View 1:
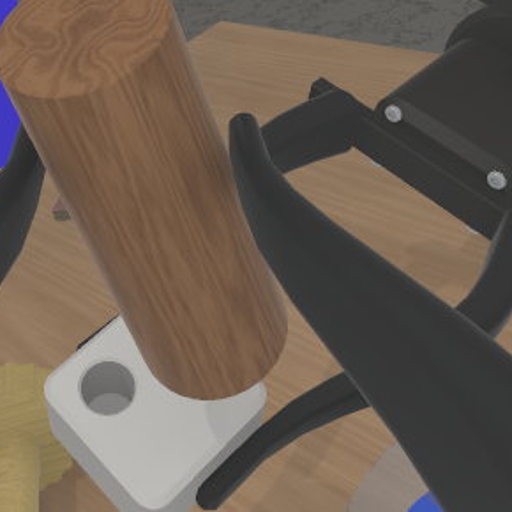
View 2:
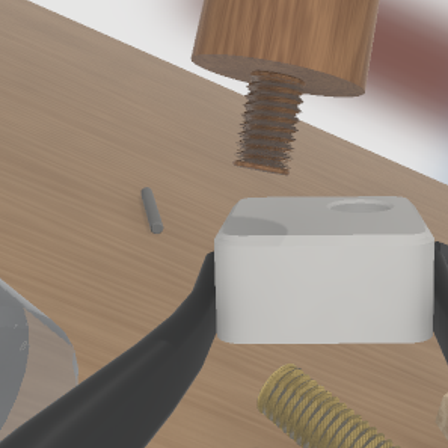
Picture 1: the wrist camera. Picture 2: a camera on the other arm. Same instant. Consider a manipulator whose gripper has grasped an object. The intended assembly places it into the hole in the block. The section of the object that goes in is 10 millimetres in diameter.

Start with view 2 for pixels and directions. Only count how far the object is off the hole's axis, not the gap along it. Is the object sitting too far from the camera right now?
No
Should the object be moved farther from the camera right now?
Yes
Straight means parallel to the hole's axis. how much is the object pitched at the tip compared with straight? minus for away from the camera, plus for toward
+11°
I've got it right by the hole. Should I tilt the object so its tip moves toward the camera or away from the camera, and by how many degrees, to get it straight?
Tip away from the camera, 11°
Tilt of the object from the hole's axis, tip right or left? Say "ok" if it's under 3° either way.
left
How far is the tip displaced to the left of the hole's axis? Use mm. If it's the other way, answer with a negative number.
+17
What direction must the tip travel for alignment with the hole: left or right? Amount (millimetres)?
right, 17 mm
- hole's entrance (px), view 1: (108, 385)
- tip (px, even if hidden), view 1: (229, 364)
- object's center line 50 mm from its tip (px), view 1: (167, 223)
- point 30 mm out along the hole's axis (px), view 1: (103, 311)
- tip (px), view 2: (260, 170)
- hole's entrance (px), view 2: (360, 205)
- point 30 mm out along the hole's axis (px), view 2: (360, 45)
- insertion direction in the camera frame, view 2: [0.01, 0.99, 0.15]
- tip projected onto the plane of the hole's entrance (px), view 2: (261, 227)
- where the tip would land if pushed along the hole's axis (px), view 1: (226, 386)
